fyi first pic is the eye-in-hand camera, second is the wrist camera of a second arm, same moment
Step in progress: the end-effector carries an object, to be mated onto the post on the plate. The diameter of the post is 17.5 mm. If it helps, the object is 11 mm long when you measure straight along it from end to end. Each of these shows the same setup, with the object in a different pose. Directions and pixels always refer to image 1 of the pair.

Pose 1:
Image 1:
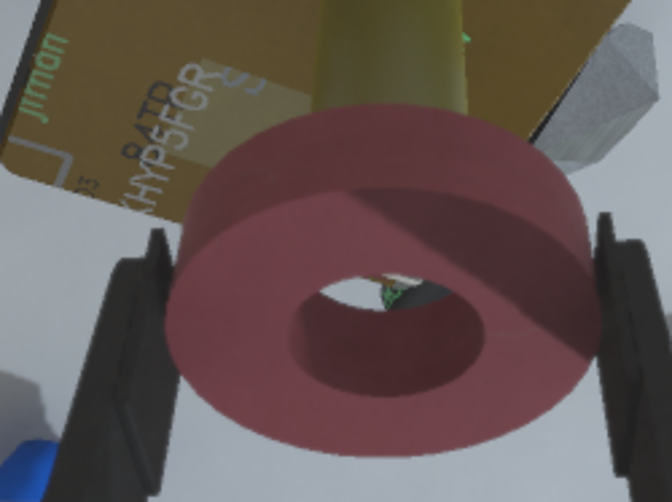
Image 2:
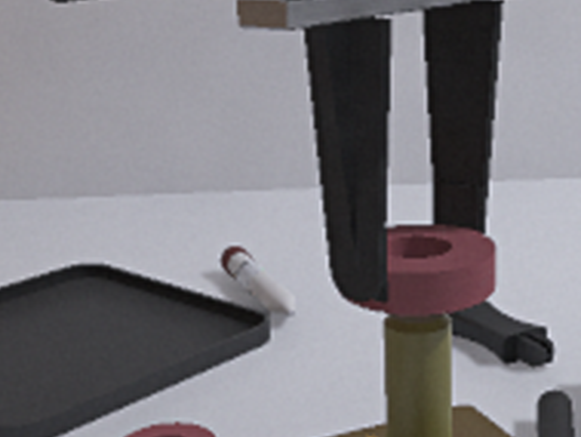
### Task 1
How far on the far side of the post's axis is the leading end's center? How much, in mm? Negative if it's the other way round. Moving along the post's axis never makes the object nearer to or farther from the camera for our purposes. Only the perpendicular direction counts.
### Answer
0.0
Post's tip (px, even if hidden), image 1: (388, 198)
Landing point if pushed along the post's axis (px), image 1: (388, 198)
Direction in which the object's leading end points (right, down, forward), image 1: [-0.04, -0.65, 0.76]

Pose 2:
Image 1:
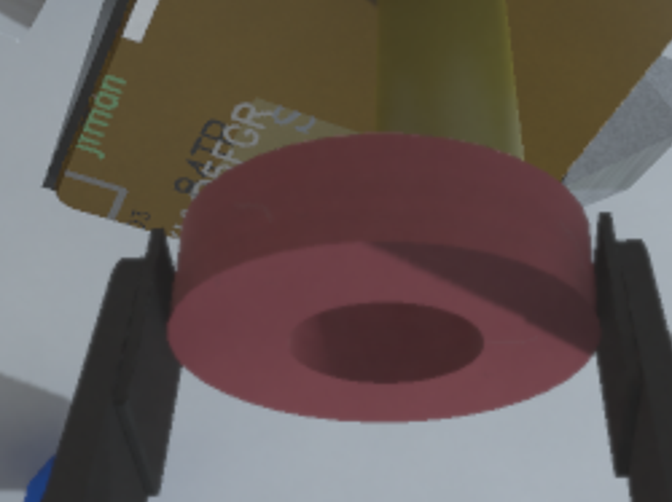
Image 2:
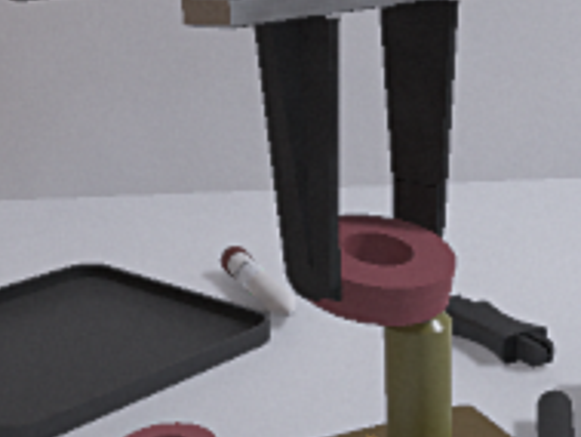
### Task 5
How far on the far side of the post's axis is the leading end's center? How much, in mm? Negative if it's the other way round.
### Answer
-9.1
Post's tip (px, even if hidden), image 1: (452, 246)
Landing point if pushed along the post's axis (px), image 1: (388, 188)
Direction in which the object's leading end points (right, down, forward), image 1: [-0.02, -0.80, 0.60]

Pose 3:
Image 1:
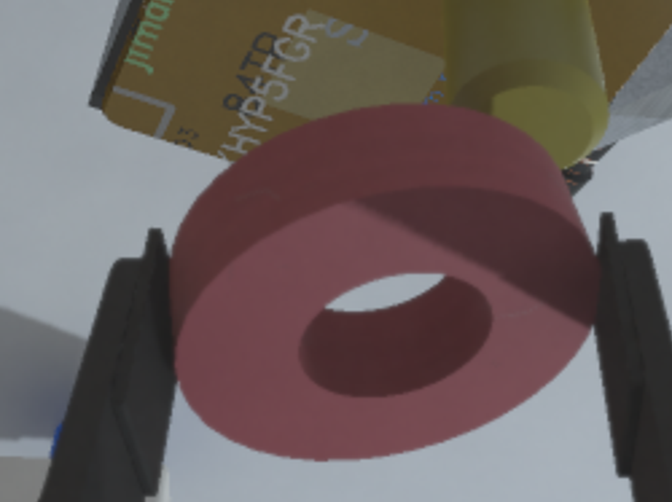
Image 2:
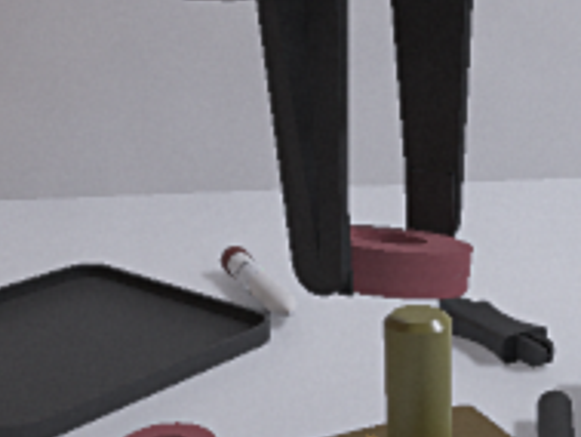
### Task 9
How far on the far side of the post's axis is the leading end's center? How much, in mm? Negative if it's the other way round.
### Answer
+1.7
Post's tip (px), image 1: (529, 133)
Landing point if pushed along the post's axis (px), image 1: (378, 152)
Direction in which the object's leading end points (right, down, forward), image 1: [-0.24, -0.65, 0.72]
